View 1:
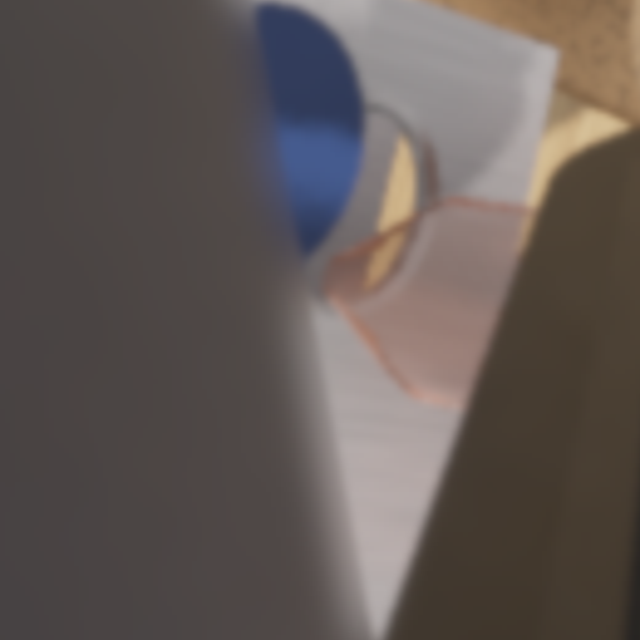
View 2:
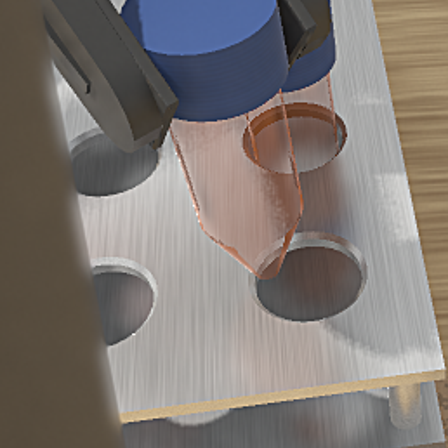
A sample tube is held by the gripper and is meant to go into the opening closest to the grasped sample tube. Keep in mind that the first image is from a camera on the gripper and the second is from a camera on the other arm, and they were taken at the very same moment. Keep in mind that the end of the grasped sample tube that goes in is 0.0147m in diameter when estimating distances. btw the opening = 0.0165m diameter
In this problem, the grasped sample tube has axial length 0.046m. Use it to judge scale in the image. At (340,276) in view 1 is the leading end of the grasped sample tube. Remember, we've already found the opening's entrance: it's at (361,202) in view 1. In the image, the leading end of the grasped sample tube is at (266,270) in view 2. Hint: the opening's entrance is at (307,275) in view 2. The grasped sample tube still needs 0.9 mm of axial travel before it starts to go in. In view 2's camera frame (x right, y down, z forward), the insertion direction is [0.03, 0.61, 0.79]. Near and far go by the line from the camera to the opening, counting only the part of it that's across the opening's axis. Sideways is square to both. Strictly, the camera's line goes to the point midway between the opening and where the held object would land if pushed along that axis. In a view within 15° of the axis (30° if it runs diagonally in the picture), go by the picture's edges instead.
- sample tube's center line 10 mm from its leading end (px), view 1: (420,291)
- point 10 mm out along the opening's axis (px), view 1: (440,211)
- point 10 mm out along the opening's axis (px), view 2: (299,230)
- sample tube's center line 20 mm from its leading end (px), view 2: (241,173)
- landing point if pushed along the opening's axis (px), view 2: (267,274)
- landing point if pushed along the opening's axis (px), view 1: (332,275)
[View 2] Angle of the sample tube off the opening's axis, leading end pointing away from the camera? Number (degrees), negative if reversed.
-0.3
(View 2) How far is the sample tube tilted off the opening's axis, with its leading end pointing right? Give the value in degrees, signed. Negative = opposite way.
0.8
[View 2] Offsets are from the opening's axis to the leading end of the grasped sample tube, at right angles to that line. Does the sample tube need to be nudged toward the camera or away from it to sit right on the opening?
Toward it
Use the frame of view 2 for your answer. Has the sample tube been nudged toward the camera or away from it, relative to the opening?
Away from it
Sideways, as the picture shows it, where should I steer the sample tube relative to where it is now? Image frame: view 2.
Further right
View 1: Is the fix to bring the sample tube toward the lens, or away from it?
Away from the lens, 1.6 mm.
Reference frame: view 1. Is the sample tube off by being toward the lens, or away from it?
Toward the lens, 1.6 mm.
